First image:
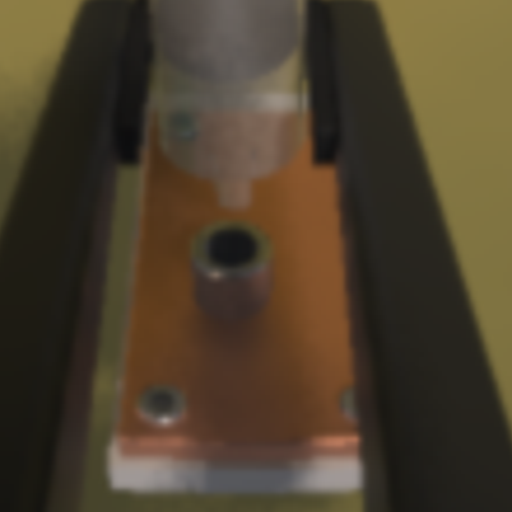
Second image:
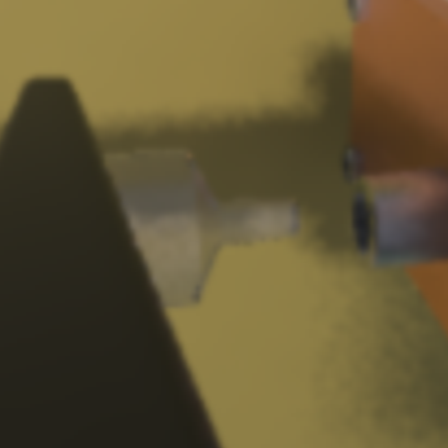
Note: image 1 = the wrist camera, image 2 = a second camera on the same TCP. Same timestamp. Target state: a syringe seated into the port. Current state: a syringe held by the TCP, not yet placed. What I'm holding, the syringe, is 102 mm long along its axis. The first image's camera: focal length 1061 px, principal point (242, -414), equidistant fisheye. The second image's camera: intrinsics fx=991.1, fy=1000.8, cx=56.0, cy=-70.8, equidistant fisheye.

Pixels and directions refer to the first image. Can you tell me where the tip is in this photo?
(234, 198)
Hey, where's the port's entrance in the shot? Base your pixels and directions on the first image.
(231, 247)
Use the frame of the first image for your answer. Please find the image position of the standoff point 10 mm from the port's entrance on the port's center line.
(231, 200)
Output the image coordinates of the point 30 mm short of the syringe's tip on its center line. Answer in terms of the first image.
(228, 28)
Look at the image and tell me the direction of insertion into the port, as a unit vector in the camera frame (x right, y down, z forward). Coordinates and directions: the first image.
[0.00, 0.97, 0.25]
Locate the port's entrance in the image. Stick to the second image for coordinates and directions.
(361, 224)
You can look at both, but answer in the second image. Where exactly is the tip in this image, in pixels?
(295, 217)
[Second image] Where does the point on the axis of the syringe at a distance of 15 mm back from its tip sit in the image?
(171, 228)
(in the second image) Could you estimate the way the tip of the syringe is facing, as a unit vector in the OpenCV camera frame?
[1.00, -0.07, -0.05]
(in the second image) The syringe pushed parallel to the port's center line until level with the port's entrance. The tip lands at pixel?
(355, 210)
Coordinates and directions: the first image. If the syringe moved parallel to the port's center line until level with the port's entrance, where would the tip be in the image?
(235, 233)
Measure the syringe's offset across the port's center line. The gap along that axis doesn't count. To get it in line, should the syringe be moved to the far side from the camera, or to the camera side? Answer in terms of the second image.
To the camera side, 2.1 mm.
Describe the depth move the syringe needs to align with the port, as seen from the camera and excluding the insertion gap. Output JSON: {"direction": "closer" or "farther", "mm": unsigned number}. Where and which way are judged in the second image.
{"direction": "closer", "mm": 2.1}
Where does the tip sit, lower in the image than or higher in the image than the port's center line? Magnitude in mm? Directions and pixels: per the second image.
Higher, 1.7 mm
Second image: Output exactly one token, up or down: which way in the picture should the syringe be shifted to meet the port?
down
